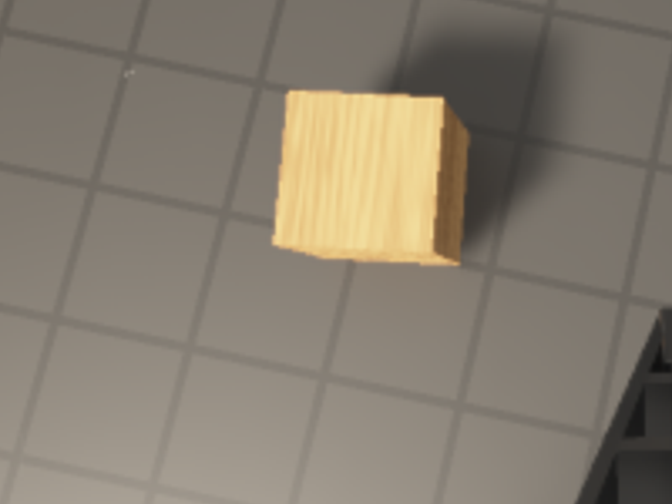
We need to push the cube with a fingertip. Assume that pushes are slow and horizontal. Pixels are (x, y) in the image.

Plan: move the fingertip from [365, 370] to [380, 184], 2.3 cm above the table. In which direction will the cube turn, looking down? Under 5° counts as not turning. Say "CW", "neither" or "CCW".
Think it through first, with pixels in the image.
In the image, it goes mostly up.
The center of mass is at [380, 183].
The push's line passes through the center of mass.
Pushing up, through the center of mass, slides it with almost no turn.
Answer: neither
